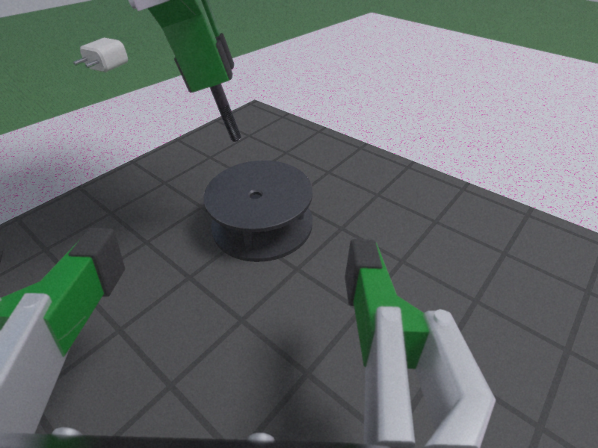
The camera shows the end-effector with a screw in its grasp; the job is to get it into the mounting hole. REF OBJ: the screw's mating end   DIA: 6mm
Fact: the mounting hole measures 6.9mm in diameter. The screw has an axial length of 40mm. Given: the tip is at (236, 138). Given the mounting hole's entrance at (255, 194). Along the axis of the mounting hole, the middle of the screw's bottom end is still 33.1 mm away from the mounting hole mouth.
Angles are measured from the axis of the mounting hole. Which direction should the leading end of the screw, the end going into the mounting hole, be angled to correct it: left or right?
left
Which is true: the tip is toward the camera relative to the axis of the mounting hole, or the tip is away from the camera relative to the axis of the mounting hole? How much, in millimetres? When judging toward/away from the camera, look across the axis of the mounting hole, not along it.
away, 8 mm
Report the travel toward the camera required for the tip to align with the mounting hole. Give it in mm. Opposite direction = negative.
8
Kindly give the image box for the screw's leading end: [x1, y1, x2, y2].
[231, 135, 241, 142]
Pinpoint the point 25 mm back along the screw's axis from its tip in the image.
(219, 96)
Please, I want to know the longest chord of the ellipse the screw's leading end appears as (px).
11 px
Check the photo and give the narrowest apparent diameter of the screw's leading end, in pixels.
6 px
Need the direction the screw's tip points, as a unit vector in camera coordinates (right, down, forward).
[0.19, 0.65, 0.73]
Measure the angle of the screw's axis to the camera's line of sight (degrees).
58°
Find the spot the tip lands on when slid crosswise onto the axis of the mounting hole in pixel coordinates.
(248, 144)
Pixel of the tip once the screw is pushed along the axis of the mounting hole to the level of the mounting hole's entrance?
(244, 187)
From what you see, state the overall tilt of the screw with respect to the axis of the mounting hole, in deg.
11°
